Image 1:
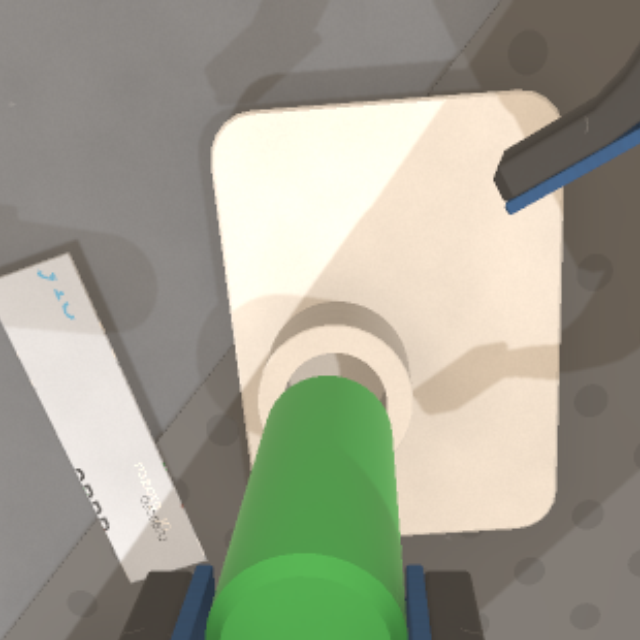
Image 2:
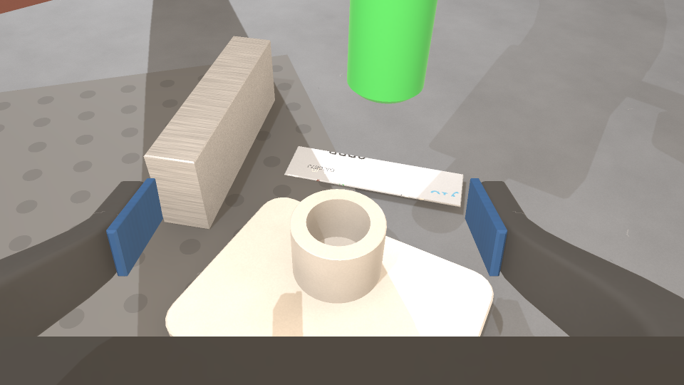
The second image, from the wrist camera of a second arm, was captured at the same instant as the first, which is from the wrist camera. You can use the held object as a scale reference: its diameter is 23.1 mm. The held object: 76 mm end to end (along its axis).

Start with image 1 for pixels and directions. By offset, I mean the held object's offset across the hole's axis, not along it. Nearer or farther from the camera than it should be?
nearer
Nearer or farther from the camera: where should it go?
farther
